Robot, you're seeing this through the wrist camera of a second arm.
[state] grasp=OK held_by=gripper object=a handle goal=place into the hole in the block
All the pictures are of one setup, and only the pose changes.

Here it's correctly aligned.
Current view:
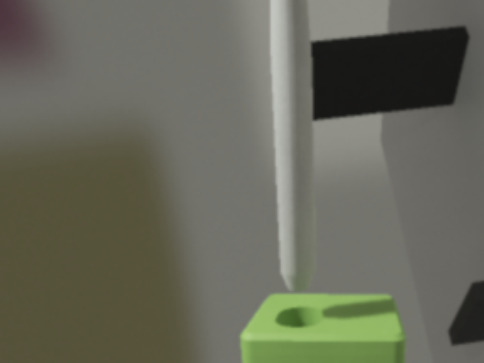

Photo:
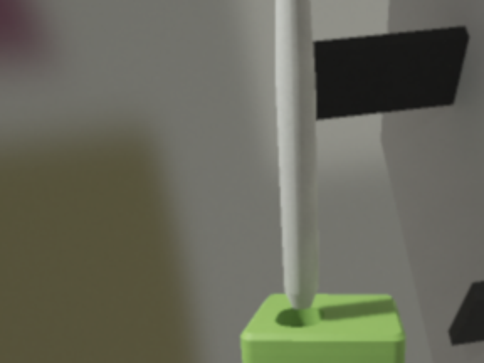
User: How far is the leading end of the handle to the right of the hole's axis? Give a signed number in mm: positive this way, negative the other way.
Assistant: 0.6
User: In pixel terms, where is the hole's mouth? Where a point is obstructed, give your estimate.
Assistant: [300, 316]

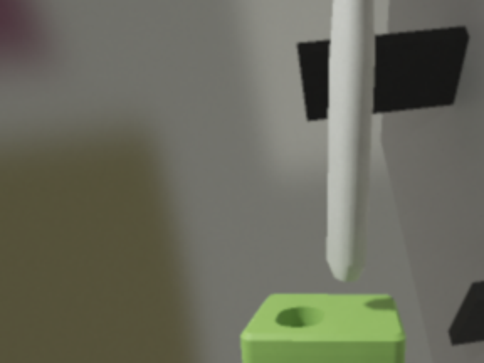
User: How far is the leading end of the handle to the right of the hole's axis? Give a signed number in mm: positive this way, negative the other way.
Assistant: 10.5
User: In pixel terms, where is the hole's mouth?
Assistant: [300, 316]

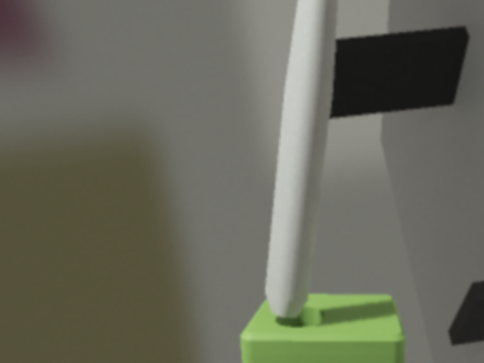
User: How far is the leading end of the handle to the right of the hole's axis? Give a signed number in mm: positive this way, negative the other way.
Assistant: -3.4
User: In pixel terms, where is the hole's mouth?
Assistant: [300, 316]

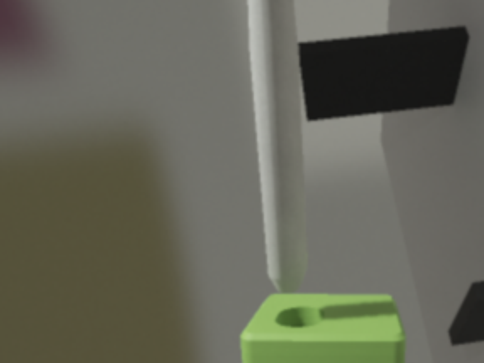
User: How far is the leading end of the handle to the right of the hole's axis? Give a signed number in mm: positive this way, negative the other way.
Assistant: -2.1
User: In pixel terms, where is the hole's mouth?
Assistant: [300, 316]

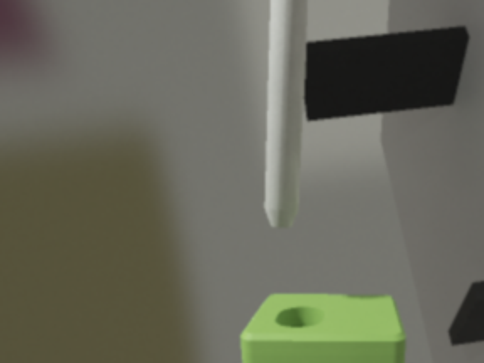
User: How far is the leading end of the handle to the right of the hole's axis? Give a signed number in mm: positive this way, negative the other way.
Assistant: -3.5
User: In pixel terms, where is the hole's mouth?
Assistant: [300, 316]

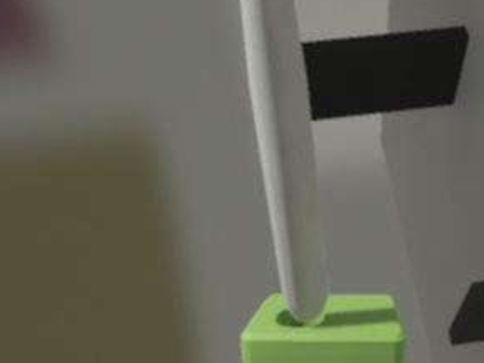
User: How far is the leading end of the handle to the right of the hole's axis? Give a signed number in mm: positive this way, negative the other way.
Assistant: 2.0
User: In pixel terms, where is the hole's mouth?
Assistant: [300, 316]

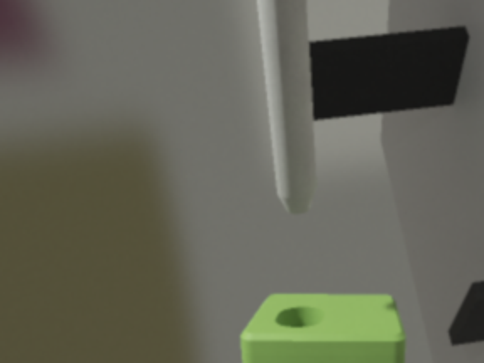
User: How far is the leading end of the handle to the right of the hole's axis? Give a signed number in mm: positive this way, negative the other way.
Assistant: 0.5
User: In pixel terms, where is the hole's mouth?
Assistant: [300, 316]
